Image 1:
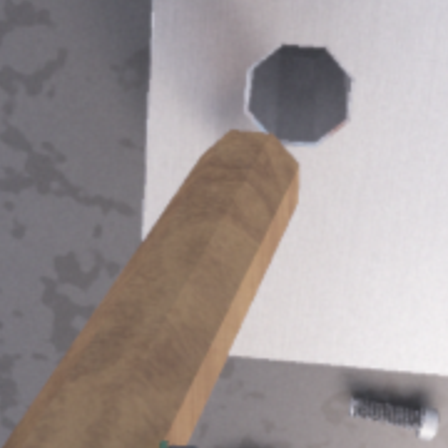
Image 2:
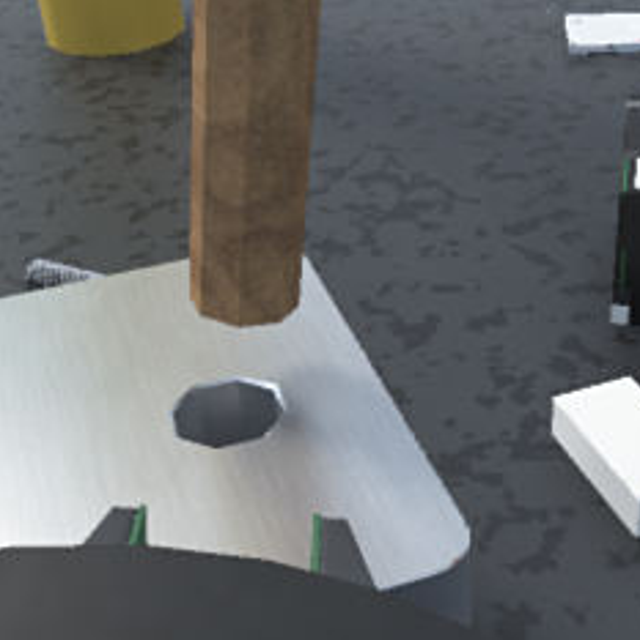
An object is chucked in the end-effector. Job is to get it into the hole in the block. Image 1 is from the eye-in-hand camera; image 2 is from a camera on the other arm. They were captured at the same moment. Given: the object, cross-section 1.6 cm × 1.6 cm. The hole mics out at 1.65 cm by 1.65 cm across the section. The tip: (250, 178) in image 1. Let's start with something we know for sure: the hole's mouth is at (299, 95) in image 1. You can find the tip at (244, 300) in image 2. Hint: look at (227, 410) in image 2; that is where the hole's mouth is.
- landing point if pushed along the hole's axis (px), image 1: (253, 150)
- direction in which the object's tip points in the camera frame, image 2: [-0.09, 0.84, 0.53]
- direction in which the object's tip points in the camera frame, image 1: [0.23, -0.45, 0.87]
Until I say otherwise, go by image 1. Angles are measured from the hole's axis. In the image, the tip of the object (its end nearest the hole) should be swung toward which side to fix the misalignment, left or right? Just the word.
left
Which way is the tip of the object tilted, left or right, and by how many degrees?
Right, 10 degrees
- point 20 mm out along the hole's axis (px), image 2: (209, 301)
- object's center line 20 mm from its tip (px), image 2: (249, 182)
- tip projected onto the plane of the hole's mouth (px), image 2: (253, 366)
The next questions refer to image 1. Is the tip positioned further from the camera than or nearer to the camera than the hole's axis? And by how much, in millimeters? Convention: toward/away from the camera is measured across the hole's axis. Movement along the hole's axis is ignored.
further, 10.1 mm
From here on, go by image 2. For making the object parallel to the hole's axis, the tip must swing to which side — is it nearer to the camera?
no
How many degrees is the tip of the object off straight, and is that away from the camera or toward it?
2°, toward the camera
